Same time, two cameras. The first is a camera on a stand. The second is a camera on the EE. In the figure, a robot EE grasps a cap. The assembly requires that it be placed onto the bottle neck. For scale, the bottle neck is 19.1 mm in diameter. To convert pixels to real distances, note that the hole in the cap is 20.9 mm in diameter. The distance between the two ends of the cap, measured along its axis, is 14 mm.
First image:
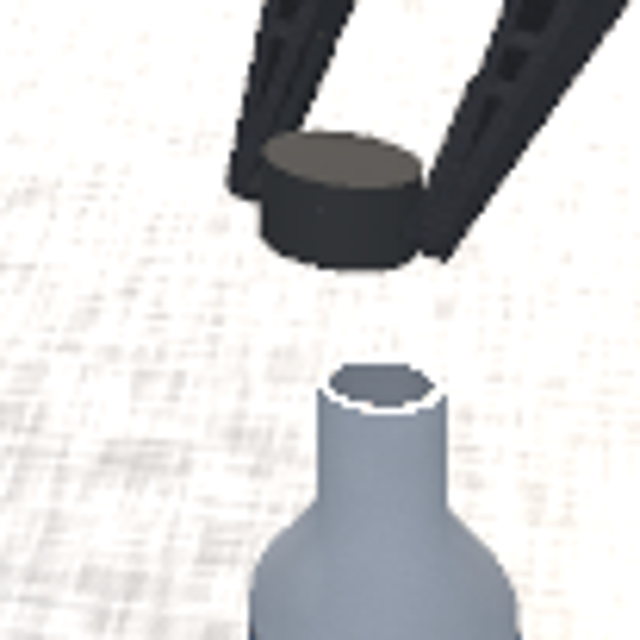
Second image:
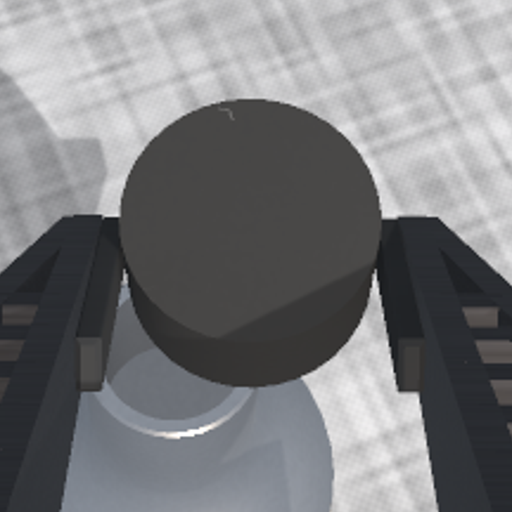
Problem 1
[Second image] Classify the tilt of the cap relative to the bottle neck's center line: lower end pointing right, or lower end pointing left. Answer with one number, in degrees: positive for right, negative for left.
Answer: 2

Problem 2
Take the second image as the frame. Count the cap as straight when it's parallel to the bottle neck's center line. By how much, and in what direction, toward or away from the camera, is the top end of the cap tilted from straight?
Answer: 5° toward the camera

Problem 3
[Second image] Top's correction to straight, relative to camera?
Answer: 5° away from the camera.

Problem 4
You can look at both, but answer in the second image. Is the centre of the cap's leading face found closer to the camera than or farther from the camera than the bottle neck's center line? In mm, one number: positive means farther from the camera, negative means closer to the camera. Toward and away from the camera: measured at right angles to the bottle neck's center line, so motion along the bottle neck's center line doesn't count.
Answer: -0.1
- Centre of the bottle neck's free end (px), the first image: (381, 383)
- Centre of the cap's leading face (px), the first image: (337, 243)
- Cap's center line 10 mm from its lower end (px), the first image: (341, 180)
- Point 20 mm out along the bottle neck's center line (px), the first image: (379, 260)
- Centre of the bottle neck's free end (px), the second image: (173, 350)
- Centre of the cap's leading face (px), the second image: (250, 269)
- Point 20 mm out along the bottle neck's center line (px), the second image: (174, 268)
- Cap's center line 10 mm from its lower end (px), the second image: (250, 230)
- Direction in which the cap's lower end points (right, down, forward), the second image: [0.00, 0.50, 0.87]
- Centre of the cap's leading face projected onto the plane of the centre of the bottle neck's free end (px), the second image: (241, 354)
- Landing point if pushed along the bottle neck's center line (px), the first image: (338, 369)

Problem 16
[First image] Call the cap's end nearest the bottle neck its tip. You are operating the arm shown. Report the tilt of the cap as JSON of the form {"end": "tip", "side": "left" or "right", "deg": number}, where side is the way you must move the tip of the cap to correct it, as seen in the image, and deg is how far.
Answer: {"end": "tip", "side": "right", "deg": 5}

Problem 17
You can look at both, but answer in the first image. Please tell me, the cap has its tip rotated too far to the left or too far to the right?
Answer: Too far to the left.
